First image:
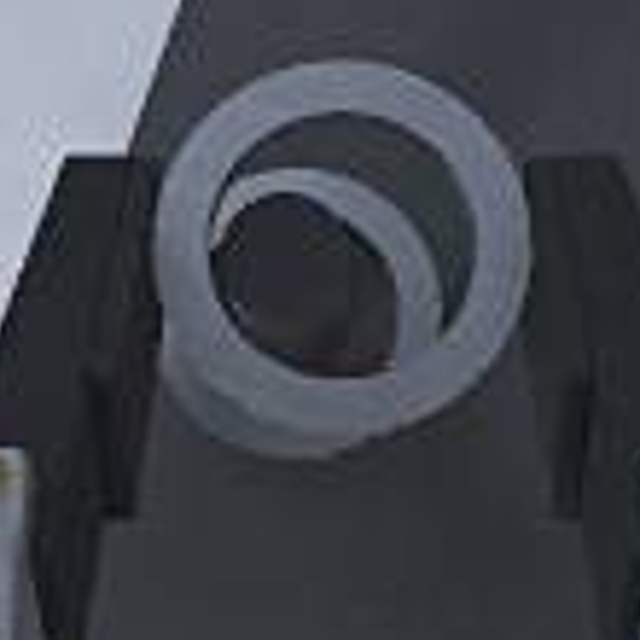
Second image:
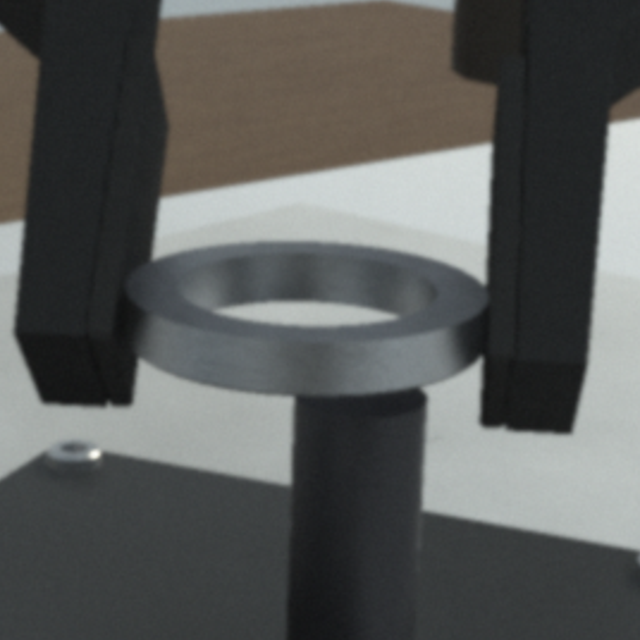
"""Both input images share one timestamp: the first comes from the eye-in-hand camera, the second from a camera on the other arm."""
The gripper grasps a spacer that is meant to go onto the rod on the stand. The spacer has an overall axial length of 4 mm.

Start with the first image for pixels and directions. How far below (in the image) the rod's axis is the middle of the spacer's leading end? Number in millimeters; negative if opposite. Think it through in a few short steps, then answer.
Bottom at x=342, y=253, rod at x=284, y=257
Gap along the axis ≈ 4.5 mm
Pushed straight on, it lands at x=342, y=263
Its miss has a component of 5.6 px down in the image
Scale that way ≈ 11.82 px/mm
Offset = 5.6 / 11.82 = 0.5 mm
Answer: 0.5
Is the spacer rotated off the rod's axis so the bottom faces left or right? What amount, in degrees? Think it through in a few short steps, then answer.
Bottom at x=342, y=253
10 mm back along its center line: x=342, y=229
If it were straight, that would be at x=342, y=229
The difference has a component of 0.3 px right
At about 13.37 px/mm, that's 0.3 / 13.37 = 0.0 mm
Its tail end leans asin(0.0 / 10) = 0° that way
Answer: 0°
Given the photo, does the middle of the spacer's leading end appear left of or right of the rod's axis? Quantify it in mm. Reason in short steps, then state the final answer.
Bottom at x=342, y=253, rod at x=284, y=257
Gap along the axis ≈ 4.5 mm
Pushed straight on, it lands at x=342, y=263
Its miss has a component of 57.3 px right
Scale that way ≈ 12.01 px/mm
Offset = 57.3 / 12.01 = 4.8 mm
Answer: right, 4.8 mm
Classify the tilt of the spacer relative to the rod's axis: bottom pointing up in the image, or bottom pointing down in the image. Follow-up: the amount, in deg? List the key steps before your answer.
Bottom at x=342, y=253
10 mm back along its center line: x=342, y=229
If it were straight, that would be at x=342, y=229
The difference has a component of 0.2 px up in the image
At about 13.12 px/mm, that's 0.2 / 13.12 = 0.0 mm
Its tail end leans asin(0.0 / 10) = 0° that way
Answer: 0°
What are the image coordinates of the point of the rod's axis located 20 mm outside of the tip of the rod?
x=275, y=208
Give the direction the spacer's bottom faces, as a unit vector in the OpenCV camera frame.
[0.00, 0.22, 0.97]
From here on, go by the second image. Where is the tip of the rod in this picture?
x=360, y=395
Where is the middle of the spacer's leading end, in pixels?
x=305, y=338
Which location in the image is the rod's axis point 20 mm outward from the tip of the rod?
x=371, y=157
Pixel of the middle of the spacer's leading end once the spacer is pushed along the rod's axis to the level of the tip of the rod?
x=304, y=390
